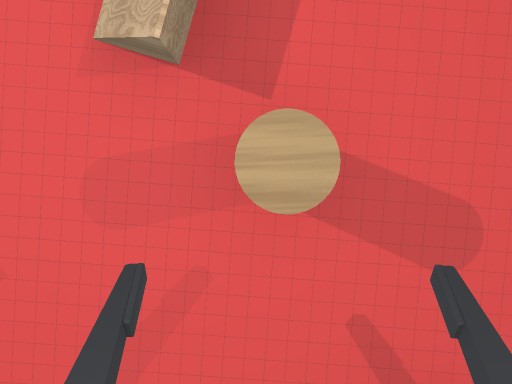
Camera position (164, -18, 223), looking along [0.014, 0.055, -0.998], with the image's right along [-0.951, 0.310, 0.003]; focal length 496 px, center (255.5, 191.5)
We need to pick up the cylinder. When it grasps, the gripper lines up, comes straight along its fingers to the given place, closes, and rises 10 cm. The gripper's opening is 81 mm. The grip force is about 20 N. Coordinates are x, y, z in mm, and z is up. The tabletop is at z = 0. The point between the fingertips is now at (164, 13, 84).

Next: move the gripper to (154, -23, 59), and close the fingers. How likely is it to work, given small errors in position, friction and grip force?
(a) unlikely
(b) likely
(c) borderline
b
